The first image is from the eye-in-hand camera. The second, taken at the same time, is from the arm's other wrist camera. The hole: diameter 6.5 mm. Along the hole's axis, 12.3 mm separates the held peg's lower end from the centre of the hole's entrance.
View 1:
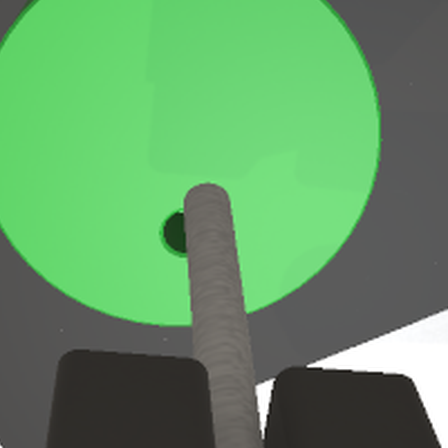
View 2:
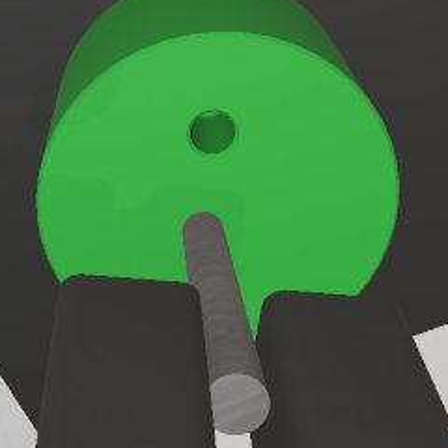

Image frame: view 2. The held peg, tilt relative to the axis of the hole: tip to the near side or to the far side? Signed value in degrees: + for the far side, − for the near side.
11
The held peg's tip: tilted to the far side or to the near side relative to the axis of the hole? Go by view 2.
far side
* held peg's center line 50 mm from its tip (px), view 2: [234, 396]
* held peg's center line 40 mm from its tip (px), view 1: [231, 439]
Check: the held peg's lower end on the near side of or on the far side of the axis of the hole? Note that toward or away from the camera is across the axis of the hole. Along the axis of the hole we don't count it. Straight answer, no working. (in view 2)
far side
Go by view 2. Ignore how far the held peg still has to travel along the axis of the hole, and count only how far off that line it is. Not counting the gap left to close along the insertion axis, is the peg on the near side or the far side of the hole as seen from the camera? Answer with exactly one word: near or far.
far
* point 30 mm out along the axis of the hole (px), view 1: [196, 340]
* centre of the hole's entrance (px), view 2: [212, 134]
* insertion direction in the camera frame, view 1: [0.00, -0.48, 0.88]
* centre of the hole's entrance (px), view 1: [186, 233]
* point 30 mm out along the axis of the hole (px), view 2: [230, 230]
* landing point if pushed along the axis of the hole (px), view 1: [201, 169]
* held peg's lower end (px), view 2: [203, 231]
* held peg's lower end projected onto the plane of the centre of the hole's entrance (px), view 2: [198, 193]
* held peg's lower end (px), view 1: [206, 203]
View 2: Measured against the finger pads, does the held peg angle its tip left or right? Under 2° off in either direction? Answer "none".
none
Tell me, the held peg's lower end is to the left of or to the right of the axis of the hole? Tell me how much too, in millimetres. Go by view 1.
right, 3 mm
